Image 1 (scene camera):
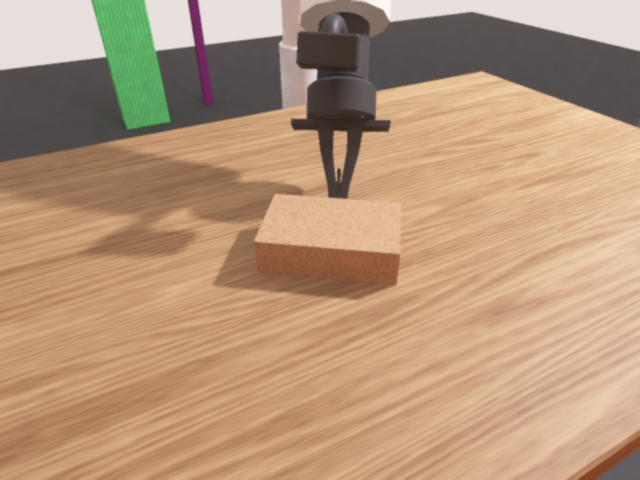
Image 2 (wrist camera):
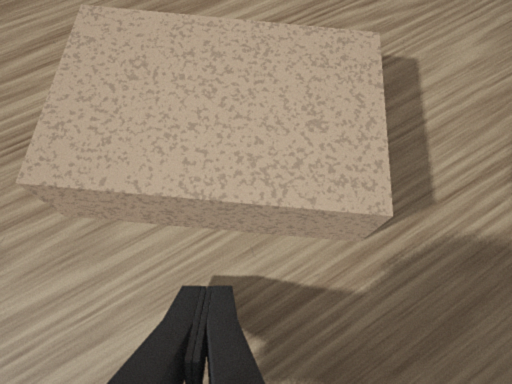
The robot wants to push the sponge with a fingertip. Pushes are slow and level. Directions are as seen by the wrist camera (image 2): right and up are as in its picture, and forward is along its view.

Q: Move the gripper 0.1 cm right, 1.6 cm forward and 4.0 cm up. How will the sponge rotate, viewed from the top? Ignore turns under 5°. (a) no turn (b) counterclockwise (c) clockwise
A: a

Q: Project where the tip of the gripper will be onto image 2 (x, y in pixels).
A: (217, 173)

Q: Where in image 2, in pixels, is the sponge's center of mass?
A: (221, 124)

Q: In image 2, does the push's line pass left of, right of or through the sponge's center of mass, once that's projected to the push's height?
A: Through it

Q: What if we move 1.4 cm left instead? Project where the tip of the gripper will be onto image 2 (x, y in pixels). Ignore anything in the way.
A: (159, 301)
